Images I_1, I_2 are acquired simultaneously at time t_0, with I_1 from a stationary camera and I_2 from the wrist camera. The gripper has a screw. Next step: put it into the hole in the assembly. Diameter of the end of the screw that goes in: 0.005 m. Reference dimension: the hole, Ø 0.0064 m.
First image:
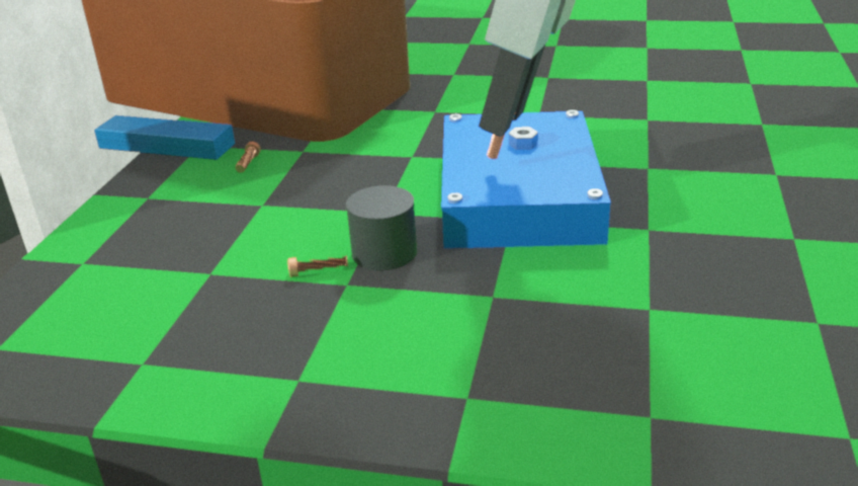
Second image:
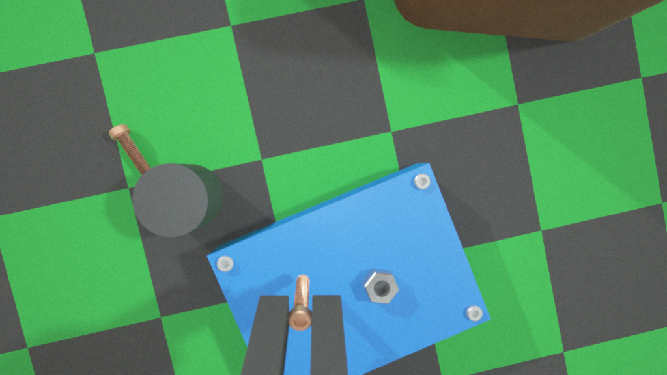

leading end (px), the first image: (492, 156)
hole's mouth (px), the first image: (523, 132)
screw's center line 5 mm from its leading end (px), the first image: (495, 147)
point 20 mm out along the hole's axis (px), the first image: (523, 90)
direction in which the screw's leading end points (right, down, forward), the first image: [-0.21, 0.76, 0.61]
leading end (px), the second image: (302, 280)
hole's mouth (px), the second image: (382, 288)
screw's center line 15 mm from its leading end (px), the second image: (301, 305)
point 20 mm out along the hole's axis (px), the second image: (392, 307)
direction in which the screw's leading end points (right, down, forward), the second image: [-0.04, -0.33, 0.94]
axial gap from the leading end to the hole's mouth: 0.8 mm
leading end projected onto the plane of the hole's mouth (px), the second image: (303, 279)
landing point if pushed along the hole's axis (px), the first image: (492, 158)
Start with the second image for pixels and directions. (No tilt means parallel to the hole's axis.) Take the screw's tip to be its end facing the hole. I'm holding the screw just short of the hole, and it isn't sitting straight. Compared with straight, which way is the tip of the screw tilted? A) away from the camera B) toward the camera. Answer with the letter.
B
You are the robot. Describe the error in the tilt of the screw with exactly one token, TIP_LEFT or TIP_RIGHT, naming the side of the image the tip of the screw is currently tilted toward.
TIP_RIGHT
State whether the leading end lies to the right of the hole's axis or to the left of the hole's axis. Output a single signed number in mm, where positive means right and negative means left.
-28.3
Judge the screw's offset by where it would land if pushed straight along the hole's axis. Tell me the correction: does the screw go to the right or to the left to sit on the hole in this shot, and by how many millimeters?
To the right, 28.3 millimeters
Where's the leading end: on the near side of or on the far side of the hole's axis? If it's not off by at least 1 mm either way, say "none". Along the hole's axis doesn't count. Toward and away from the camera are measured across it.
near side
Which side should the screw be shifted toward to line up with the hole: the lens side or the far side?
the far side
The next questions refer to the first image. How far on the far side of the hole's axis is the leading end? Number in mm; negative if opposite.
-26.9
